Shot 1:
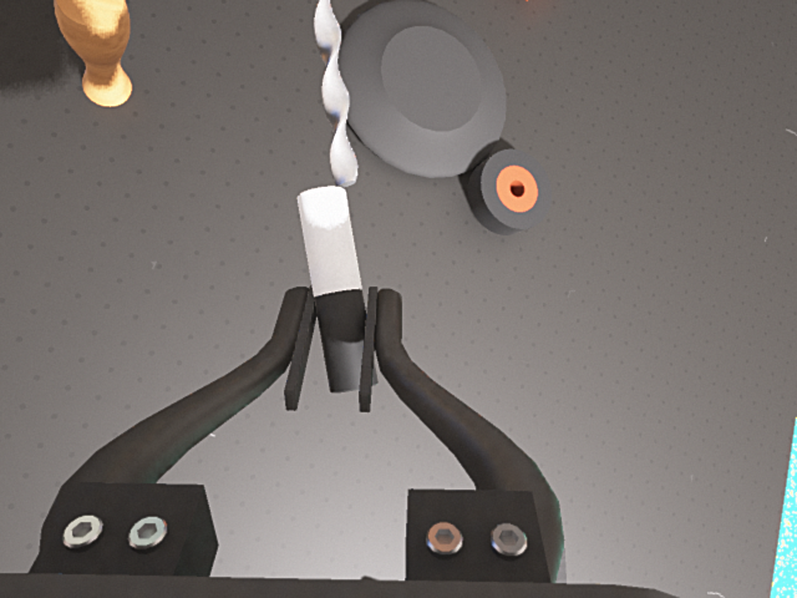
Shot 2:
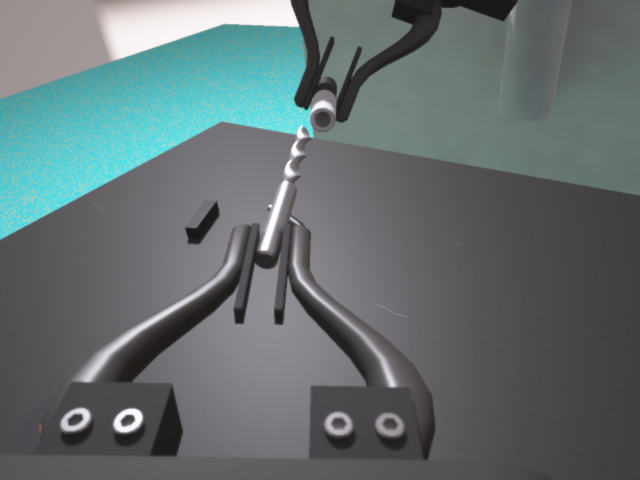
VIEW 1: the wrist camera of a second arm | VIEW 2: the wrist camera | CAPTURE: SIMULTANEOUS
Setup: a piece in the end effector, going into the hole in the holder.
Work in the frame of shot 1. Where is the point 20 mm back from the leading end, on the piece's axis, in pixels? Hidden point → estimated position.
[335, 99]
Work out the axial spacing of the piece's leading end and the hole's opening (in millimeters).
3
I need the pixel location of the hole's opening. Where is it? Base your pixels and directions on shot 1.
[320, 193]
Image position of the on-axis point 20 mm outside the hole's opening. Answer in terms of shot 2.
[320, 140]
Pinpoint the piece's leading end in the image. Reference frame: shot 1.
[346, 184]
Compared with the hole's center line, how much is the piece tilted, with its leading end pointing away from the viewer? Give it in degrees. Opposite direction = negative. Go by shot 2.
-1
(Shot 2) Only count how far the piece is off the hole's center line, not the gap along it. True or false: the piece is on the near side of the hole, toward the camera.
False
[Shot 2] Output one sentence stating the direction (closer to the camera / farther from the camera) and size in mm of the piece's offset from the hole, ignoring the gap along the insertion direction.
The piece is 5 mm farther from the camera.
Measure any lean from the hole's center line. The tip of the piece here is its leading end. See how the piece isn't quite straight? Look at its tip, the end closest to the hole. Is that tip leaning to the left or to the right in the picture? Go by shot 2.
Right
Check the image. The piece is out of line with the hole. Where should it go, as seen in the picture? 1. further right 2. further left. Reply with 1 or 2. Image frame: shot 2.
1
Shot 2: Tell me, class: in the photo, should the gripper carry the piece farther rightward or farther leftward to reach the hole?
It should carry it farther rightward.
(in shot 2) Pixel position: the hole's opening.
[322, 120]
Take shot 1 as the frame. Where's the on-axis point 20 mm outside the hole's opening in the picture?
[305, 103]
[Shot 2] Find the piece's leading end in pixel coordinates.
[305, 132]
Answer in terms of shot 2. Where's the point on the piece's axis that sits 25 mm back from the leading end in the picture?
[296, 160]
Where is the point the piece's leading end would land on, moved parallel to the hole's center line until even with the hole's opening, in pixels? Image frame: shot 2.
[305, 130]
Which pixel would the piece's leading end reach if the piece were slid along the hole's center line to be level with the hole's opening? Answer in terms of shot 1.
[348, 195]
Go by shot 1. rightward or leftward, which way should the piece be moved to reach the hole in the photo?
leftward
